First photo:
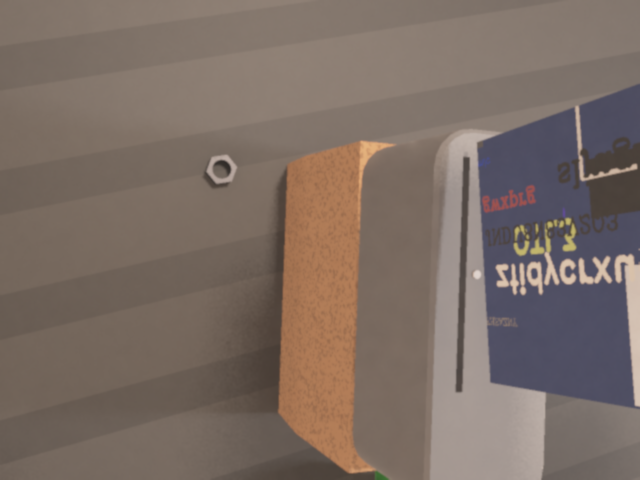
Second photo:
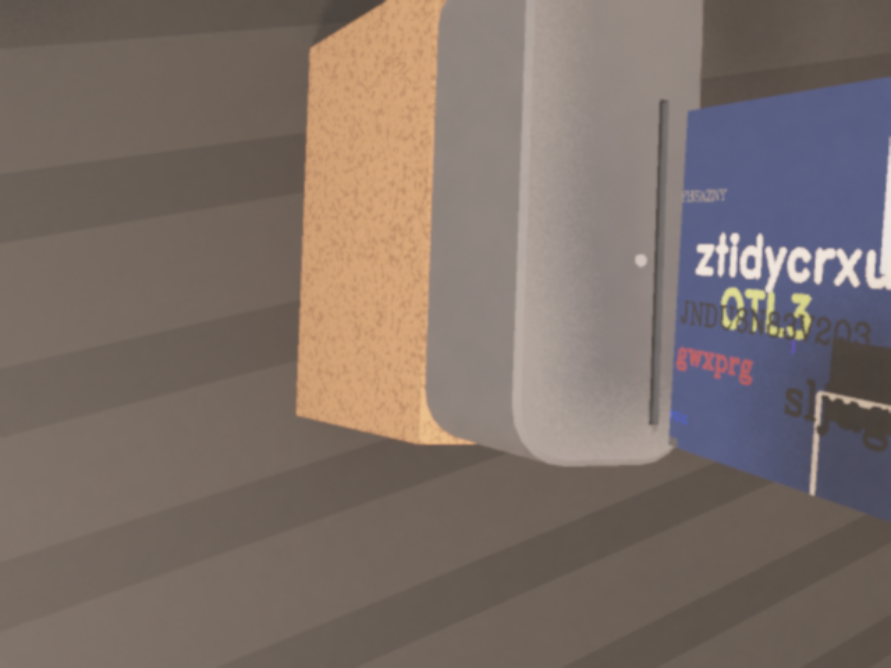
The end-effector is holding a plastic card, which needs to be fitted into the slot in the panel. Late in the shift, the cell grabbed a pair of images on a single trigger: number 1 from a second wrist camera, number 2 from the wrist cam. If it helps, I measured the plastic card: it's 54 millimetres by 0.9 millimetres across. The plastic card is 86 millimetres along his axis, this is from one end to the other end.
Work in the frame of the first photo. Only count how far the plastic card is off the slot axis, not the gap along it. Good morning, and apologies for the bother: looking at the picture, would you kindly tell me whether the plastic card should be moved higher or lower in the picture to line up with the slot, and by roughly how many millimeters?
Lower, by 3.5 mm
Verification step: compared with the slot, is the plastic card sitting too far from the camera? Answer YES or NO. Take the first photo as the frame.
YES
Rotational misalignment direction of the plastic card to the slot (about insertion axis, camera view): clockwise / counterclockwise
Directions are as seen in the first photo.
counterclockwise
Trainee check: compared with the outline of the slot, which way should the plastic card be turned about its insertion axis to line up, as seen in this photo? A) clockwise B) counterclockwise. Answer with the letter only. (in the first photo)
A
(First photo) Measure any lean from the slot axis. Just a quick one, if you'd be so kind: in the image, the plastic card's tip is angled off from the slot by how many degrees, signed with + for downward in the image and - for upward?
+5.3°
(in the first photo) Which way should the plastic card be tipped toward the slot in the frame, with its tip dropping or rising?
rising
